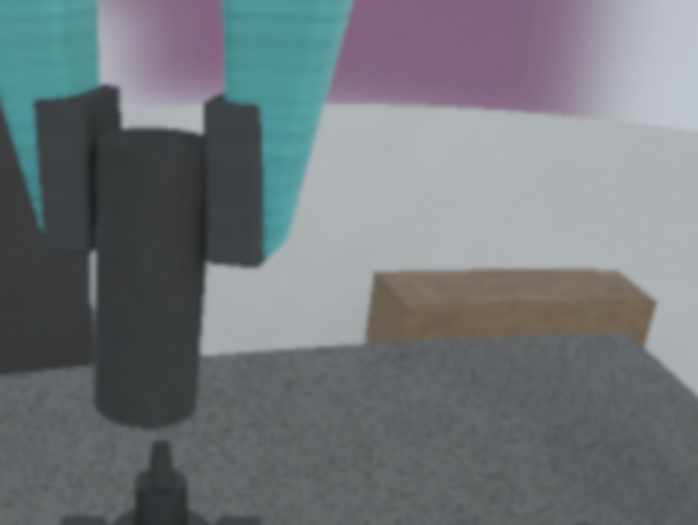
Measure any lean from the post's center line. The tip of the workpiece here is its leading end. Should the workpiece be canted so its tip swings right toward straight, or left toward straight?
Right
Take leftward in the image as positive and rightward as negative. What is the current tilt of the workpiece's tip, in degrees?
3°
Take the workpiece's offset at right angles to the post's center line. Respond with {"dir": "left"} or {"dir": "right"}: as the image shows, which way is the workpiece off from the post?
{"dir": "left"}
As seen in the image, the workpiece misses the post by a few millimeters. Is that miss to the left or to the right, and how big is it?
To the left, 2.1 mm
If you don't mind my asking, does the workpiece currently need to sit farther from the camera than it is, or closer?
farther
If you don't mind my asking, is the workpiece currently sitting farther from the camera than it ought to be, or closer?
closer
